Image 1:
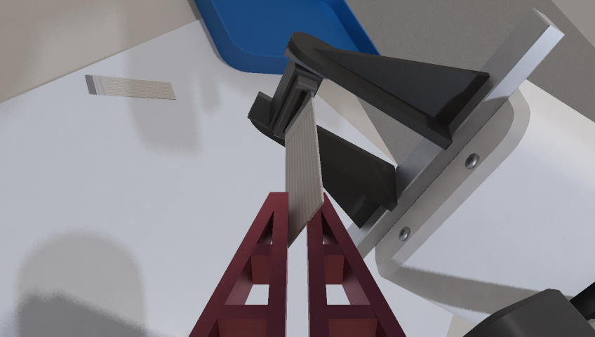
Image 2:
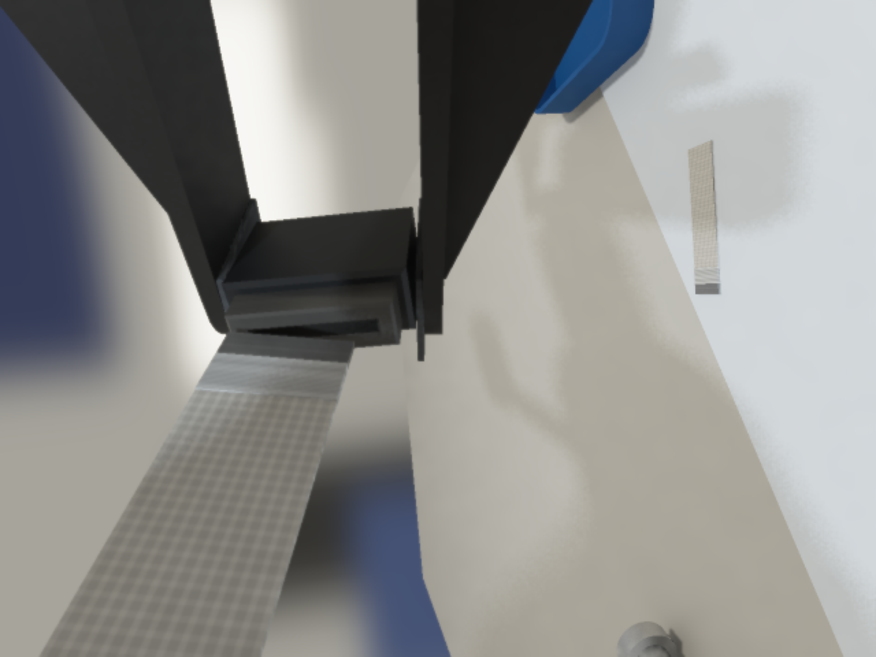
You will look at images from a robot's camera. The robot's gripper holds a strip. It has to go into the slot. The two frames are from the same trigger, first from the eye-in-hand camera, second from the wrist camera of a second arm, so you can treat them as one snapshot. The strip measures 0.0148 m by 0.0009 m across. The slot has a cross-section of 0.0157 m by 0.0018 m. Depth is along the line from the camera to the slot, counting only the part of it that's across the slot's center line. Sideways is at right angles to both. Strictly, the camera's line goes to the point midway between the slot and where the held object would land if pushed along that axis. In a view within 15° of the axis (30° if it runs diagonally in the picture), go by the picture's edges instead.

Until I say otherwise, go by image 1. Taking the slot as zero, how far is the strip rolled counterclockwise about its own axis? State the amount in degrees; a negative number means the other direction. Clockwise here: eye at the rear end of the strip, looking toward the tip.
-9

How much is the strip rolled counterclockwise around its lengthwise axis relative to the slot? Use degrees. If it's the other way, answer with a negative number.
-9

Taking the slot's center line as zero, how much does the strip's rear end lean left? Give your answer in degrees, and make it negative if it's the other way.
-1

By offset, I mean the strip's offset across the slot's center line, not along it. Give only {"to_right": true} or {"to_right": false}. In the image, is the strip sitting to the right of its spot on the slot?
{"to_right": true}

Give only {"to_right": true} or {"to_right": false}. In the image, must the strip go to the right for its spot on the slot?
{"to_right": false}

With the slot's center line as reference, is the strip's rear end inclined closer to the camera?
yes

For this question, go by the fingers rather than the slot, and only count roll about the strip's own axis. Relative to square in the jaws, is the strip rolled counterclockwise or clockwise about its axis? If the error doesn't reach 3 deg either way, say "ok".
clockwise

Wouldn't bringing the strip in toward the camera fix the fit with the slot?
No

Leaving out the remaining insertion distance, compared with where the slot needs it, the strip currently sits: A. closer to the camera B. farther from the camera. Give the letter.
A
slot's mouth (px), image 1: (294, 113)
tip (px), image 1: (299, 111)
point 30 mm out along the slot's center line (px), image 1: (294, 171)
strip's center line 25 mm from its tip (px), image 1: (300, 154)
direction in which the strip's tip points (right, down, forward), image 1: [-0.02, -0.53, 0.85]
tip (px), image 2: (291, 339)
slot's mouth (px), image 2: (312, 332)
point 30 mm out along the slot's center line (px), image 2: (247, 545)
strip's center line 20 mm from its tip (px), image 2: (233, 469)
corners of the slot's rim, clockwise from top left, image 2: (246, 331), (376, 320), (378, 333), (250, 343)
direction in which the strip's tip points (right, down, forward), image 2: [0.07, -0.58, 0.81]
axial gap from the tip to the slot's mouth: 0.2 cm
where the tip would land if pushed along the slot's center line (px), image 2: (294, 329)
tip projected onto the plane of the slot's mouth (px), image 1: (299, 108)
